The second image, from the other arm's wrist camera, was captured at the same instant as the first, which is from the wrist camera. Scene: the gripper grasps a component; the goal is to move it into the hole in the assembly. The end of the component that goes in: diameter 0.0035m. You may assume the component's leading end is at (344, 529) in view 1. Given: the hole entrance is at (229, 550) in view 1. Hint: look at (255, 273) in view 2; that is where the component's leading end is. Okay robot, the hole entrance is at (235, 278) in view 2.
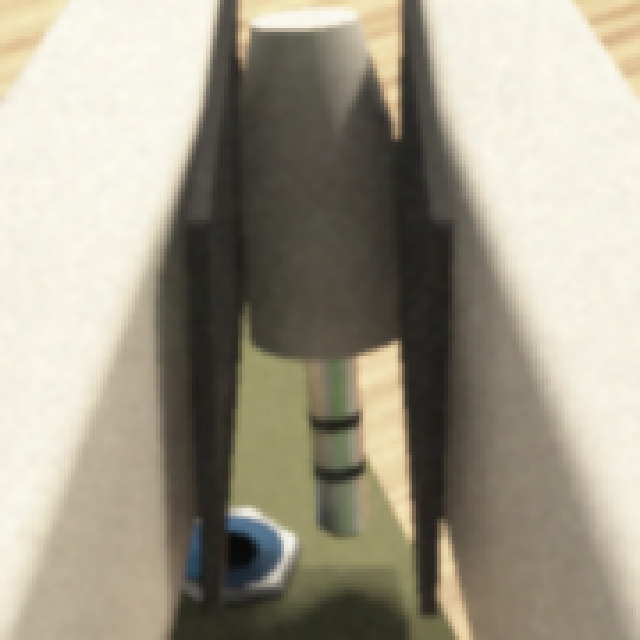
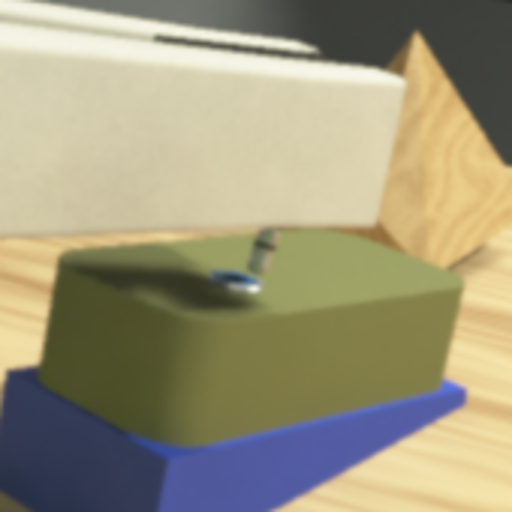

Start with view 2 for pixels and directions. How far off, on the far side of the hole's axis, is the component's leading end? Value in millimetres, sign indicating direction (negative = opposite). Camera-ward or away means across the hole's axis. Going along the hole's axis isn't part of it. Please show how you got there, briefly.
View 2: tip at (255, 273), hole at (235, 278)
View 1: tip at (344, 529), hole at (229, 550)
Let g be the gap along the axis, d the offset away from view 2's camera, and s the offset to the right in view 2
s ≈ 3.0 mm
In view 2 it looks 1.4 mm out along the axis: 0.97 g + 0.26 d = 1.4
In view 1 it looks 7.7 mm across the axis (right is positive): -0.76 d + 0.65 s = 7.7
Solving: g = 3.5 mm, d = -7.6 mm
So: -7.6
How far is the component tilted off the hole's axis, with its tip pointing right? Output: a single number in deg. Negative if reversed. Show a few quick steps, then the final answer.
Tip at (255, 273)
10 mm back along its center line: (275, 213)
If it were straight, that would be at (267, 212)
The difference has a component of 7.9 px right
At about 6.39 px/mm, that's 7.9 / 6.39 = 1.2 mm
Its back end leans asin(1.2 / 10) = 7° that way, so its tip points left
So: -7
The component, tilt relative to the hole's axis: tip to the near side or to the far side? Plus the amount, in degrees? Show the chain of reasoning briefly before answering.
If it were straight, the component would be seen about 75° from end-on
It's seen about 86° from end-on
Its back end leans 86 - 75 = 11° to the far side, so its tip points to the near side
So: 11 deg to the near side
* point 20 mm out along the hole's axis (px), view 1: (221, 299)
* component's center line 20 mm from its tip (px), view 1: (321, 242)
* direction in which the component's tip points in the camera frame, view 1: [0.07, 0.97, 0.22]
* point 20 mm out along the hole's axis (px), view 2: (258, 160)
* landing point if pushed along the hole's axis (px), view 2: (251, 293)
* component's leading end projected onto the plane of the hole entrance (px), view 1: (343, 570)
